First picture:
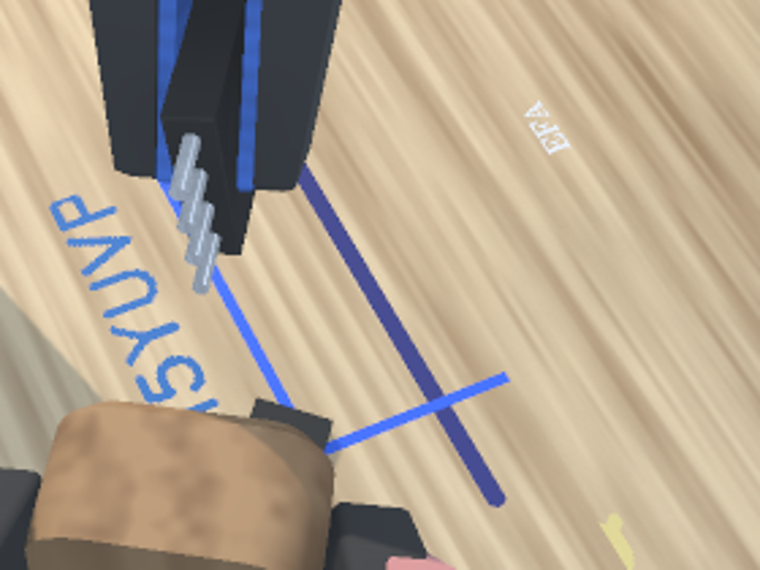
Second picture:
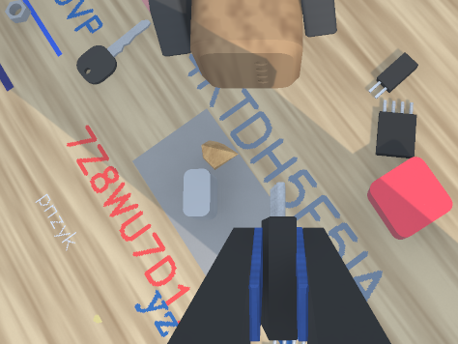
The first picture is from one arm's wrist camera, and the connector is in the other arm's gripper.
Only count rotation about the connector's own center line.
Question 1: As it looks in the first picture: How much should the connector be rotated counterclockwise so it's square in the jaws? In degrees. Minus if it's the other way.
-6
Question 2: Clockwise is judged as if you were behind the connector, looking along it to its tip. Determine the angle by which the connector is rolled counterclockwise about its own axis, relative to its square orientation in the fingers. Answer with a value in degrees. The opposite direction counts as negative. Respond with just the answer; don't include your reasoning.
-6
